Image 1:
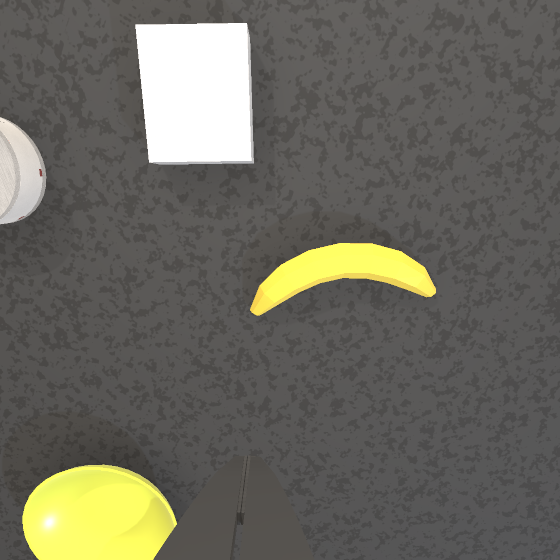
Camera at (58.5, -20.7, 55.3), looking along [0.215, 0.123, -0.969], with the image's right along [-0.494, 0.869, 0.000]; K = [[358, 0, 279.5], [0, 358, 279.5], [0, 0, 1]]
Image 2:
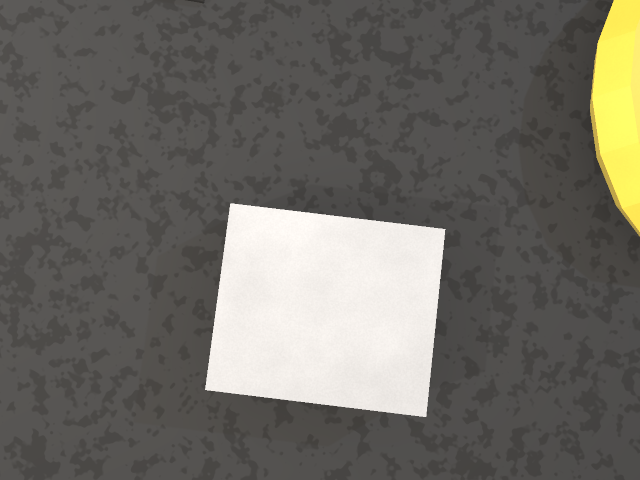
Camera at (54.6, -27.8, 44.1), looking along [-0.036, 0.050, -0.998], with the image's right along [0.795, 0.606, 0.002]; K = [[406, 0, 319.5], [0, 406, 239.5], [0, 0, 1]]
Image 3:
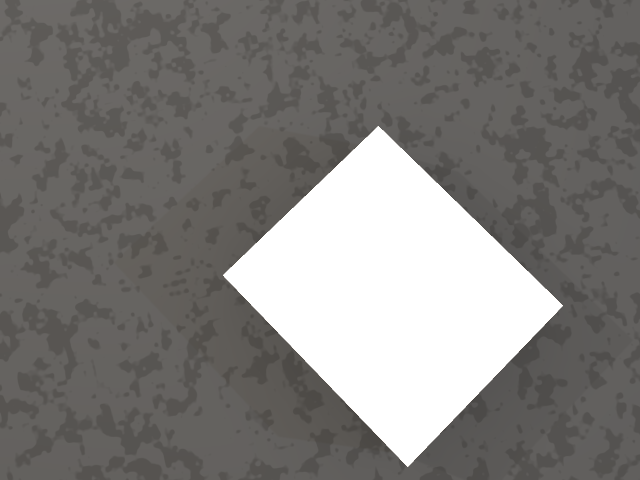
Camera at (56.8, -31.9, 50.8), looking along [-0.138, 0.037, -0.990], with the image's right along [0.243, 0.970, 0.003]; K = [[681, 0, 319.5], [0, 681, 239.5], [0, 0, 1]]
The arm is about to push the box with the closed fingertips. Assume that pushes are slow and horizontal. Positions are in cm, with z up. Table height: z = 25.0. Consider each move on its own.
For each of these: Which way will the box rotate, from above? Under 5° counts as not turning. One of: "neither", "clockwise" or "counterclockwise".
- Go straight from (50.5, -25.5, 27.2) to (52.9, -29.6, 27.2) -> counterclockwise
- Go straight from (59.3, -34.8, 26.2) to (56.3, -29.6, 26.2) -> neither
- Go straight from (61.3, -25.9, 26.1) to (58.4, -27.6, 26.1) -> neither
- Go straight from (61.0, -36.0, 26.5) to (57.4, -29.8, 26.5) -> counterclockwise
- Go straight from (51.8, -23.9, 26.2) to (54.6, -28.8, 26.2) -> counterclockwise
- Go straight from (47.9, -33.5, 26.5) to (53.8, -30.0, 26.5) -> neither
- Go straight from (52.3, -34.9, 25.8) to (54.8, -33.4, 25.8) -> counterclockwise
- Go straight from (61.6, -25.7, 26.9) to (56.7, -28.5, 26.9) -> neither
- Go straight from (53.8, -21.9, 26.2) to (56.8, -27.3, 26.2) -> clockwise
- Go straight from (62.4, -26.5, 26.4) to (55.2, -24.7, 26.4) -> counterclockwise
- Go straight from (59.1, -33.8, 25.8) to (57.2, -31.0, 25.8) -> neither
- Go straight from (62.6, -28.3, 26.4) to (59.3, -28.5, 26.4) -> neither
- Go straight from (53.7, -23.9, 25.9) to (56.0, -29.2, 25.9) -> neither
